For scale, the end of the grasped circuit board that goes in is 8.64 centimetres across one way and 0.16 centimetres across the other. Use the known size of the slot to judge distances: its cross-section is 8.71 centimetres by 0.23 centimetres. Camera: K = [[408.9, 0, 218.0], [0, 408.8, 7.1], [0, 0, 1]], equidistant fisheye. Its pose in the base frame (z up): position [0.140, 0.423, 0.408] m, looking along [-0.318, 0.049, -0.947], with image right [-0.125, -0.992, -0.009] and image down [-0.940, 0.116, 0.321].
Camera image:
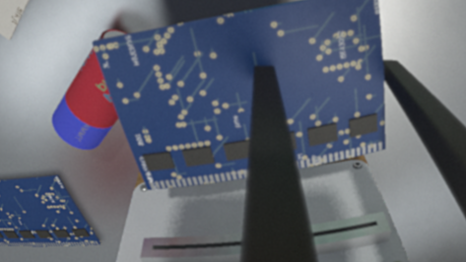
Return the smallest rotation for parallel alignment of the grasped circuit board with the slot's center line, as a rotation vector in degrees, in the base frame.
[0, -1, -5]
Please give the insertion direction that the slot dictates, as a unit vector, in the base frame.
[-1.00, 0.00, 0.00]
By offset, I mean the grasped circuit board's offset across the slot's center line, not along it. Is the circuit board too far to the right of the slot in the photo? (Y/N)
Y
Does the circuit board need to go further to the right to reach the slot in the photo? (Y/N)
N
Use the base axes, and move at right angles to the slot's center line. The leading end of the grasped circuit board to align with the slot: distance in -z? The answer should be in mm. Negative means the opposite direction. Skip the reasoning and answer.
-8
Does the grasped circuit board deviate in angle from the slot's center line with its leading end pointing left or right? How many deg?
Right, 5°
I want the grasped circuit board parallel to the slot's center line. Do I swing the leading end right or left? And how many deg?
Left, 5°
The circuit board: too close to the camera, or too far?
Too far
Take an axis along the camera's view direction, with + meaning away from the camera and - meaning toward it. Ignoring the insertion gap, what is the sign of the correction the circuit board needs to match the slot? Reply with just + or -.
-
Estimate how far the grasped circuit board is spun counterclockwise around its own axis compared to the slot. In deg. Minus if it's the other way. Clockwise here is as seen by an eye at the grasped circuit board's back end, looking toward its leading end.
-1
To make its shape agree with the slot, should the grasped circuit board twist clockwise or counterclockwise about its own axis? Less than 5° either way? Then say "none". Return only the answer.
none
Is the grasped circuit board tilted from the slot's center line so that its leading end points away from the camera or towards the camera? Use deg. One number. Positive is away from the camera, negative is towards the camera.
-1
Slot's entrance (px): (265, 240)
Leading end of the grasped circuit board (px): (265, 173)
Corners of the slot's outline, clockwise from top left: (156, 245), (372, 221), (374, 225), (155, 249)
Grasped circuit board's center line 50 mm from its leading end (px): (238, 46)
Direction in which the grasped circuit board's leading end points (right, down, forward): [0.21, 0.93, 0.29]
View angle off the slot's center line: 38°
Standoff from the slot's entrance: 28 mm
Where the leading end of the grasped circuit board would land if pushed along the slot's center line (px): (269, 224)
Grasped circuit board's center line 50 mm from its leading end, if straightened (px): (253, 45)
